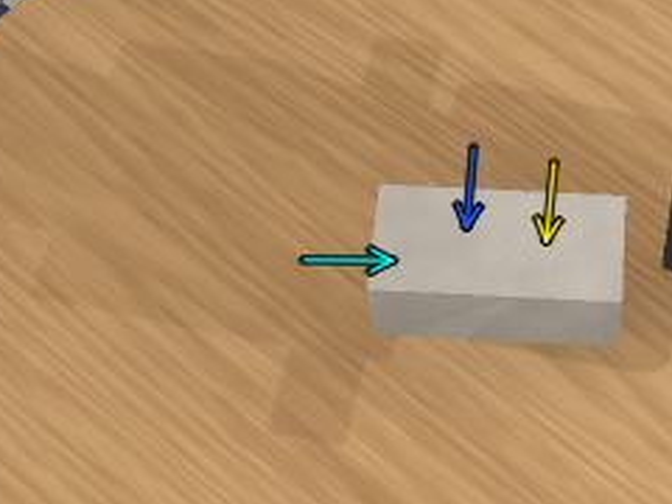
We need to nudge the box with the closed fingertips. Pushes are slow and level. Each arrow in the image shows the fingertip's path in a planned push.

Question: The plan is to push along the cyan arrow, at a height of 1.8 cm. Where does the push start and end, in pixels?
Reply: From (303, 259) to (392, 260)

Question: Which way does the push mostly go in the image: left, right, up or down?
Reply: right

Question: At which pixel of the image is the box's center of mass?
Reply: (498, 266)

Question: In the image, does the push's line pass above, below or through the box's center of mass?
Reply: Through it

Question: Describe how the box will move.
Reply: It slides along with almost no turn.
